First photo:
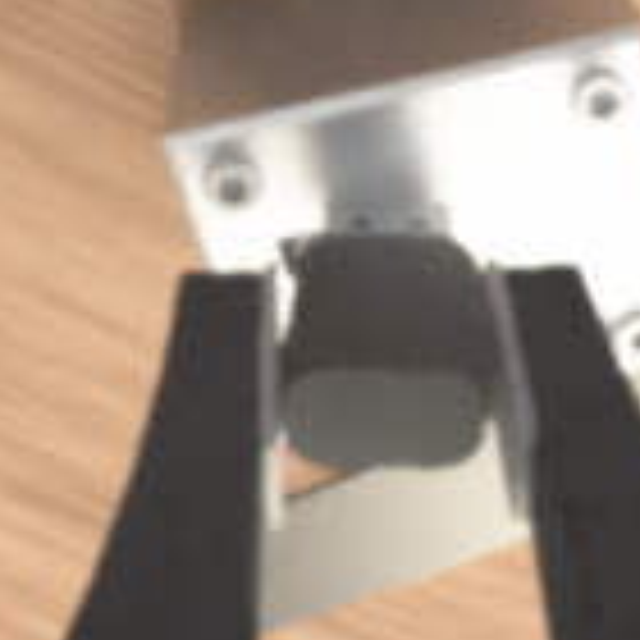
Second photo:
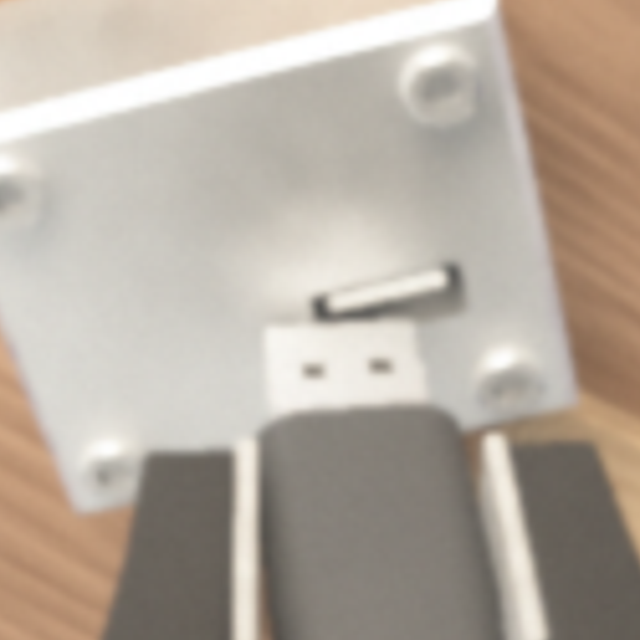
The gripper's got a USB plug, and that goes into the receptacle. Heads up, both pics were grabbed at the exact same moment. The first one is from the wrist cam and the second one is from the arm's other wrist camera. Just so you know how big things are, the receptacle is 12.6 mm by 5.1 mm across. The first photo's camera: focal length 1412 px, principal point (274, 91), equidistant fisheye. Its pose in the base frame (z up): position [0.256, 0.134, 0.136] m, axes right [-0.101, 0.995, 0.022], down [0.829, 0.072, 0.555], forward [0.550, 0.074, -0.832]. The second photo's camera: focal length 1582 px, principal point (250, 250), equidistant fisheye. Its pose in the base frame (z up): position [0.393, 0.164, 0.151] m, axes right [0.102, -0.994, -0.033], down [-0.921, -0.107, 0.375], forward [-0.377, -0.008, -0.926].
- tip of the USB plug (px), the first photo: (388, 222)
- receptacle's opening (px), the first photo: (343, 245)
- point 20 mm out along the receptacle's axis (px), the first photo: (350, 375)
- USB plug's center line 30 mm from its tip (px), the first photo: (384, 382)
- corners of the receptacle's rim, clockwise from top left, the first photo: (272, 238), (401, 209), (413, 252), (286, 280)
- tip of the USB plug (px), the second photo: (338, 342)
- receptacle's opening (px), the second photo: (390, 304)
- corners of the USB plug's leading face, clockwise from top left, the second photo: (265, 326), (411, 317), (409, 358), (265, 367)
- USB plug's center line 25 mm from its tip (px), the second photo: (378, 572)
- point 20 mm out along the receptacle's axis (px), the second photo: (410, 449)
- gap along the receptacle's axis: 0.8 mm
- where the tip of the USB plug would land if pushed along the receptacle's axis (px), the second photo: (337, 337)
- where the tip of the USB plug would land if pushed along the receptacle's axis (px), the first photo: (388, 217)
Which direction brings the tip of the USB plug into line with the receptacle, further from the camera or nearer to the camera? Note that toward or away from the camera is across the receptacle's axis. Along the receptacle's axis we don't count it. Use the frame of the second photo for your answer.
nearer
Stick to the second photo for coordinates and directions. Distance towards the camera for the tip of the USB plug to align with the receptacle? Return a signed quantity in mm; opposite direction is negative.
2.6
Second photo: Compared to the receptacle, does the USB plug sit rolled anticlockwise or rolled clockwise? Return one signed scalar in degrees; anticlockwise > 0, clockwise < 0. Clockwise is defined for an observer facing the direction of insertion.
-14
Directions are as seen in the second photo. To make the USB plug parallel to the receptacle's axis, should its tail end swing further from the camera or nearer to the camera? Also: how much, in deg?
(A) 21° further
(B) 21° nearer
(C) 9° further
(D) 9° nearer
D
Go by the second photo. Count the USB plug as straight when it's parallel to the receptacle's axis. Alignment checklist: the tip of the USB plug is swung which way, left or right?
left
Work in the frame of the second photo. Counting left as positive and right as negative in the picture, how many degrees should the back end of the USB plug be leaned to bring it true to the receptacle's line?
3°
